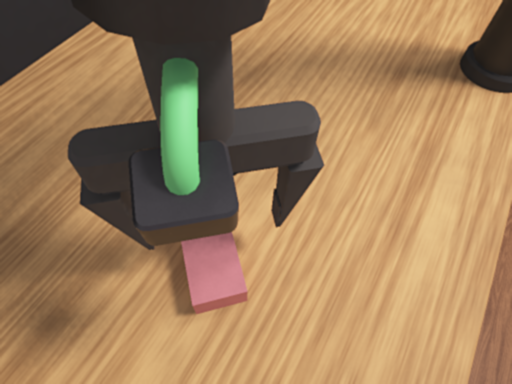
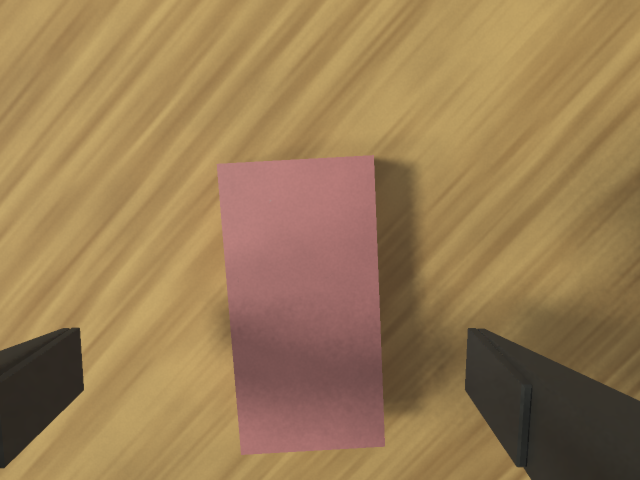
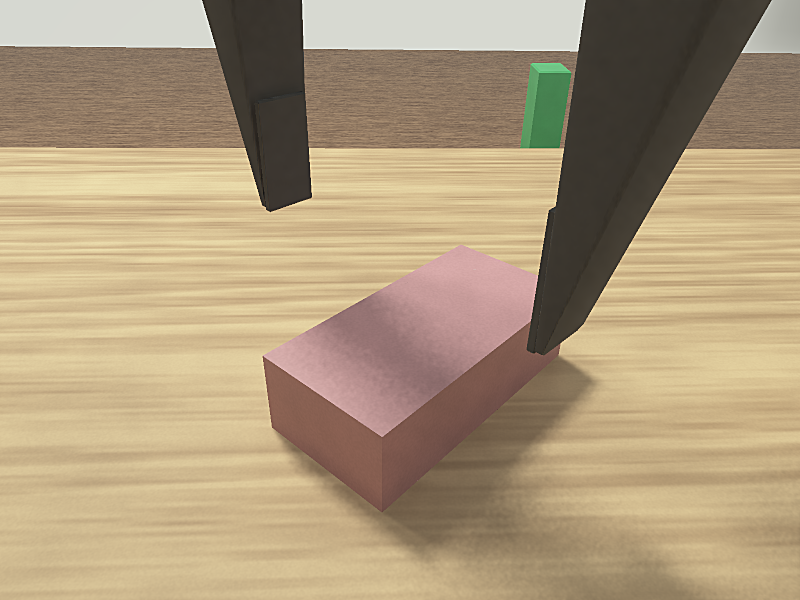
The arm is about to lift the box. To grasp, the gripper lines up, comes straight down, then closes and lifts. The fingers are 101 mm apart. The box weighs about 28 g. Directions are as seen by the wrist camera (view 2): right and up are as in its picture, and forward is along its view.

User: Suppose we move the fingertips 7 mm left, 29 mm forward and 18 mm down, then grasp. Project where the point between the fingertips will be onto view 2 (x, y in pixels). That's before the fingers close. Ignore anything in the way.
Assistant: [261, 392]

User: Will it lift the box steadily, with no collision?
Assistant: Yes

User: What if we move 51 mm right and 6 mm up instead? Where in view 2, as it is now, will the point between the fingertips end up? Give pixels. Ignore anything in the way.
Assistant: [467, 336]

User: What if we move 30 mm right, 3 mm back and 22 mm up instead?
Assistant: [391, 277]

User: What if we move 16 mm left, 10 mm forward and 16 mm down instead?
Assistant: [222, 406]

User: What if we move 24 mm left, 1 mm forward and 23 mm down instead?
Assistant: [184, 445]

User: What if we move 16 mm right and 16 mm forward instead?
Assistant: [335, 346]
